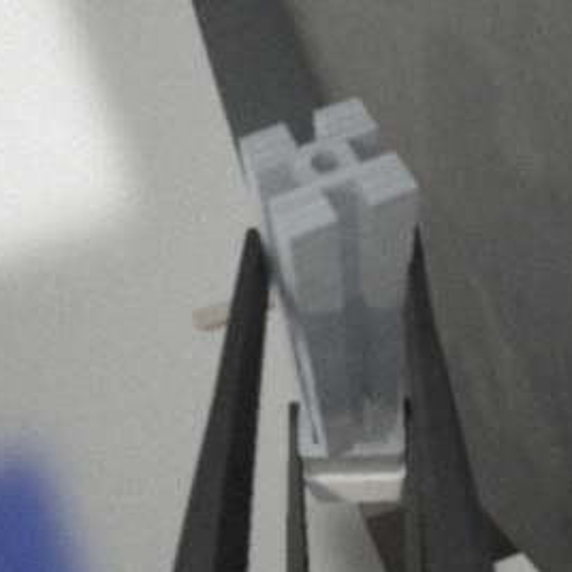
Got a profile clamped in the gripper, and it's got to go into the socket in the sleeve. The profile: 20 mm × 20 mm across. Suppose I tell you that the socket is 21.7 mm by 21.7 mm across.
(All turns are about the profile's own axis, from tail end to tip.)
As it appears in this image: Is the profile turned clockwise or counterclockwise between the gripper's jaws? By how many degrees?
Counterclockwise, 25°
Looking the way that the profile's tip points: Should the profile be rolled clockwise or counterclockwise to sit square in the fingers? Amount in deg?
Clockwise, 25°
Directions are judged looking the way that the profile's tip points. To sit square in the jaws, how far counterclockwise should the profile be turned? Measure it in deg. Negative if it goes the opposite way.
-25
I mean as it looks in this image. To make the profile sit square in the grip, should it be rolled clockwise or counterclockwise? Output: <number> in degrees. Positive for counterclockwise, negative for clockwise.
-25
